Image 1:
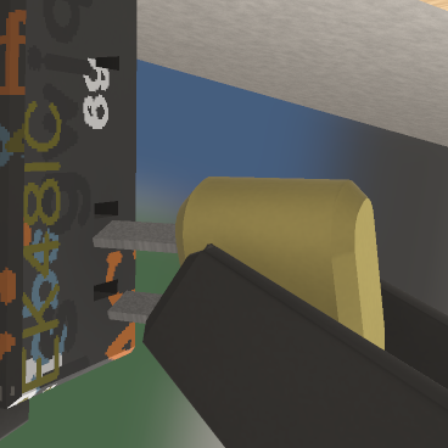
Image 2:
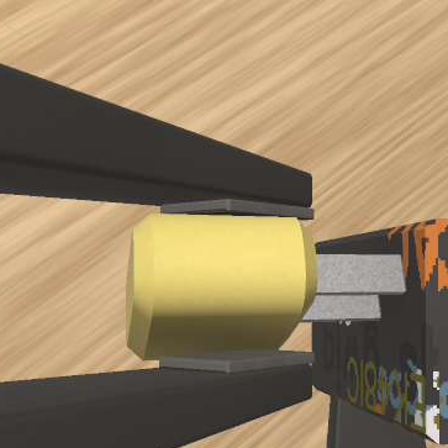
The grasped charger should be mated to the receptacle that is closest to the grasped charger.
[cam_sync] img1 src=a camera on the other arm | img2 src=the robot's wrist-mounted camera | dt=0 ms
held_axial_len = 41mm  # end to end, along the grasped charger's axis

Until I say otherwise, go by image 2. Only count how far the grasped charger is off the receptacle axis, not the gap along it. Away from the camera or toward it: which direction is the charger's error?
Toward the camera.
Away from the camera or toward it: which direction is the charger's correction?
Away from the camera.
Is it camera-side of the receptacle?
Yes.
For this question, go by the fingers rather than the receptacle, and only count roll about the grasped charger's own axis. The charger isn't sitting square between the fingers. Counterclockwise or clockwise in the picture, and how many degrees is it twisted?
Counterclockwise, 21°
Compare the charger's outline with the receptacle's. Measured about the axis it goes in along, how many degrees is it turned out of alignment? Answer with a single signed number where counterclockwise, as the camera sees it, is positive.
+21 degrees
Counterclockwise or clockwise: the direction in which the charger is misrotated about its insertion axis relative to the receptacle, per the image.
counterclockwise
